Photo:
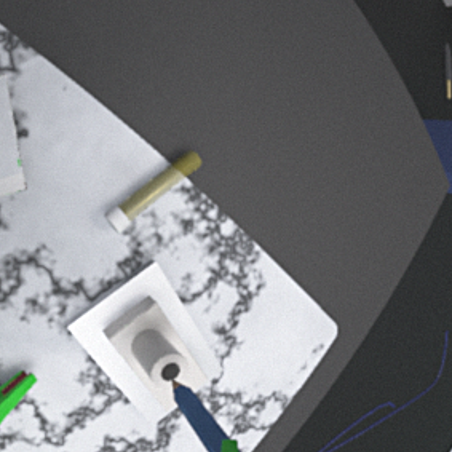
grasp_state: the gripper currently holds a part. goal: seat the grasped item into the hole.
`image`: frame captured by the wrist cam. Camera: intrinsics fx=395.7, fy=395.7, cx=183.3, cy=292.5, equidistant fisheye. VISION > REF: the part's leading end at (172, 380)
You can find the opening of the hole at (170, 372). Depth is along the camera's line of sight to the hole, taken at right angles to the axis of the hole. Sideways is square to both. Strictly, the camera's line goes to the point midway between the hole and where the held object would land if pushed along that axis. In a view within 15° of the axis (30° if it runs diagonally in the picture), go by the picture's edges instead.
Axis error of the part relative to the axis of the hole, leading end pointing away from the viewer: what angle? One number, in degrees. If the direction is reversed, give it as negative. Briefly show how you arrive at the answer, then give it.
If it were straight, the part would be seen about 39° from end-on
It's seen about 29° from end-on
Its tail end leans 39 - 29 = 10° toward the viewer, so its leading end points away from the viewer
Answer: 10
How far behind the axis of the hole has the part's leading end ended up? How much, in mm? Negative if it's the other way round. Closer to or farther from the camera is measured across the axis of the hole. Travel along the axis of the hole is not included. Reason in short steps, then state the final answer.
Leading end at (172, 380), hole at (170, 372)
Gap along the axis ≈ 0.2 mm
Pushed straight in, it lands at (172, 379)
Its miss has a component of 6.9 px away from the viewer
Scale that way ≈ 1.69 px/mm
Offset = 6.9 / 1.69 = 4.1 mm
Answer: 4.1
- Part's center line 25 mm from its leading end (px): (189, 404)
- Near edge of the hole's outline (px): (165, 365)
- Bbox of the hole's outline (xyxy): [160, 362, 180, 381]
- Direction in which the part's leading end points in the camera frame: [-0.30, -0.20, 0.93]
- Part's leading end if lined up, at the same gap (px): (170, 372)
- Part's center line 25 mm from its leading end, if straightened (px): (196, 408)
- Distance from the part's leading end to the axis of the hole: 4.4 mm
